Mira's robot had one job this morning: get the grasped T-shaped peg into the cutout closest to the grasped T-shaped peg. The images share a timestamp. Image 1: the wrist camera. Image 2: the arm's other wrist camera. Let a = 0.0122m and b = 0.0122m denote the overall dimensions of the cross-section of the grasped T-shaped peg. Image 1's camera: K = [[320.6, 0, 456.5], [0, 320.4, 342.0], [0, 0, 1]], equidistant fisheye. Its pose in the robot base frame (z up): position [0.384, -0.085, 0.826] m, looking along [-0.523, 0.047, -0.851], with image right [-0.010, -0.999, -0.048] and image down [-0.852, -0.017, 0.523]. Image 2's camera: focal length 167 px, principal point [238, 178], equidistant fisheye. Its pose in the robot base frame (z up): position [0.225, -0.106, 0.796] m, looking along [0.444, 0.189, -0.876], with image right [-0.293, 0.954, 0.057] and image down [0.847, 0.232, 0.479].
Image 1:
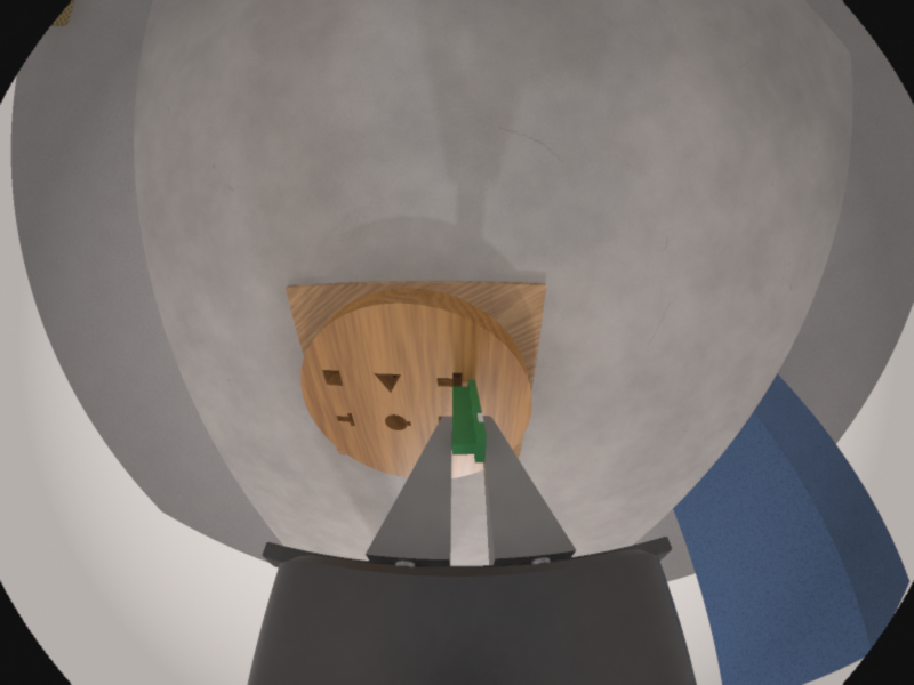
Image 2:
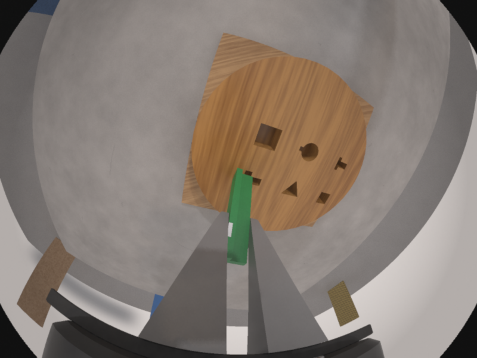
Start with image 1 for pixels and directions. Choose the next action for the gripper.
Swing the grasped T-shaped peg's tail end 2° to the left and 19° further from the camera, pivoting on its leading end. Shift the grasped T-shaped peg 7.8 mm to the left and 2.5 mm nearer to the camera. Then guide it straight in.
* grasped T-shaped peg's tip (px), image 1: [463, 390]
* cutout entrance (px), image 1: [449, 382]
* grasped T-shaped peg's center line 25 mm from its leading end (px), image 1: [465, 410]
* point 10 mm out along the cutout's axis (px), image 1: [448, 394]
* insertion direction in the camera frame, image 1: [0.05, -0.52, 0.85]
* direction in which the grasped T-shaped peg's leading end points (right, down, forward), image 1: [-0.01, -0.23, 0.97]
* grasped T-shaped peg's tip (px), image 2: [243, 176]
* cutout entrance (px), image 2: [251, 180]
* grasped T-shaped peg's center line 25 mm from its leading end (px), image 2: [239, 205]
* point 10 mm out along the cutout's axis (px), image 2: [253, 187]
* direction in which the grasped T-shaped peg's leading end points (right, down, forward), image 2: [0.10, -0.71, 0.70]
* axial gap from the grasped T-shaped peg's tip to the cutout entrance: 2.7 mm
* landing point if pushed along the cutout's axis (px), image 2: [242, 174]
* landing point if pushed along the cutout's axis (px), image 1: [463, 387]

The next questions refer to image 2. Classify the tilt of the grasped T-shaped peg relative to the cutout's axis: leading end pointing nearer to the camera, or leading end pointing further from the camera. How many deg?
15° nearer

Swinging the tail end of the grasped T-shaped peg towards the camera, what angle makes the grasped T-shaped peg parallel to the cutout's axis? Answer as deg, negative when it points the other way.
+15

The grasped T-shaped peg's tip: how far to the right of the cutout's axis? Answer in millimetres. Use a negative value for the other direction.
-5.2
